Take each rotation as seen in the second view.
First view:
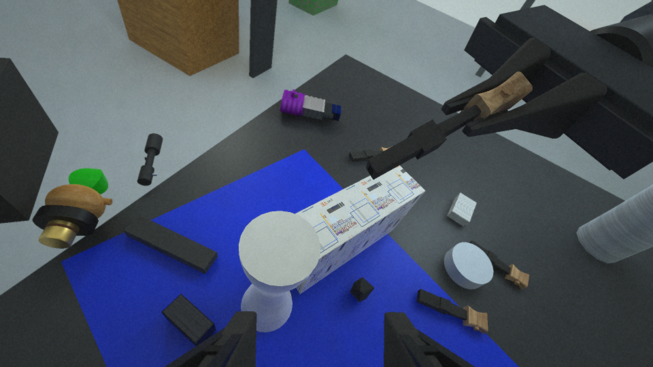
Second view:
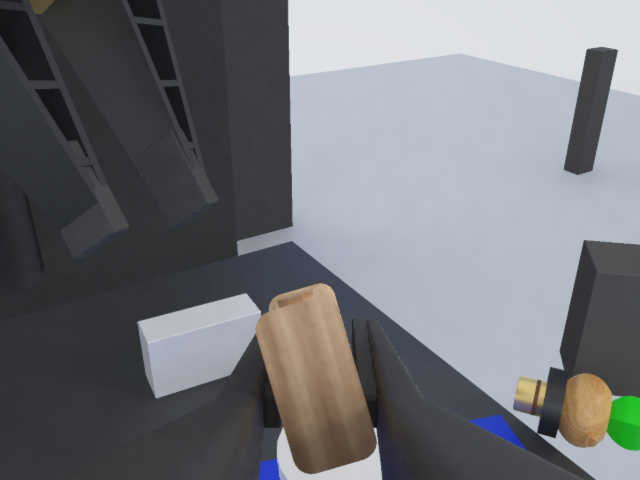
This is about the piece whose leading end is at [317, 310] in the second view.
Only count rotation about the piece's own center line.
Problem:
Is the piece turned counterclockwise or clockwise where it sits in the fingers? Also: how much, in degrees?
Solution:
Counterclockwise, 16°
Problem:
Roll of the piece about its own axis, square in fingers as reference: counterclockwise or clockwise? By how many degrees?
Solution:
Counterclockwise, 16°
